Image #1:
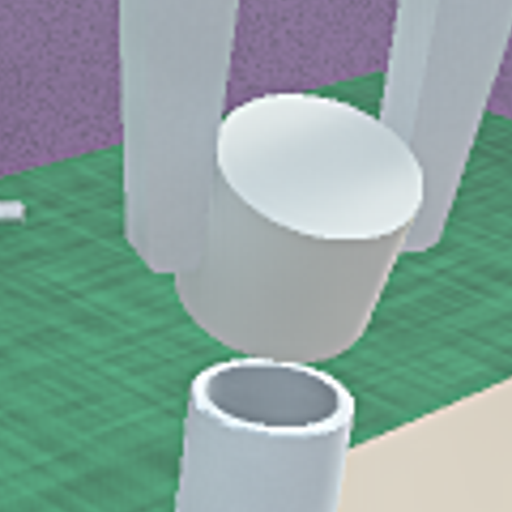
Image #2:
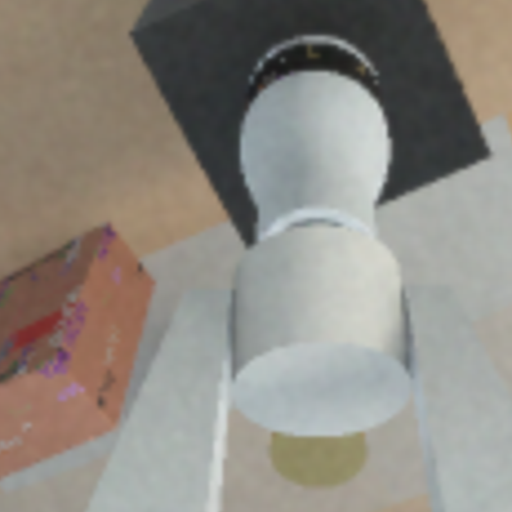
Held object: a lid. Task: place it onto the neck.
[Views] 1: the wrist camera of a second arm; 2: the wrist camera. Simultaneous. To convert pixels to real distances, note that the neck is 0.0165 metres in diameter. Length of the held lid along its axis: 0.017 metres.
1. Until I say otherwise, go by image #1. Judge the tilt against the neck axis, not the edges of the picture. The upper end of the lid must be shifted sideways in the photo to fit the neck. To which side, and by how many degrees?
Left, 10.1°
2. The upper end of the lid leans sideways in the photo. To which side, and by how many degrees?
Right, 10.1°
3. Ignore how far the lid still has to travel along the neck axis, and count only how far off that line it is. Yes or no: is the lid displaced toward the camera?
No
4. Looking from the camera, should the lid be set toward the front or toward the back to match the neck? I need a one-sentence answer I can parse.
It should be set toward the front.
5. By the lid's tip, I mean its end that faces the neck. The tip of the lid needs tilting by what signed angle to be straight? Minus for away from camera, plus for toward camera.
+18.1°
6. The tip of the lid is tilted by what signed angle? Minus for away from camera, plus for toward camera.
-18.1°
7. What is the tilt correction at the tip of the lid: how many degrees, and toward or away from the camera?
18.1° toward the camera
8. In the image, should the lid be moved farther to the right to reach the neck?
Yes
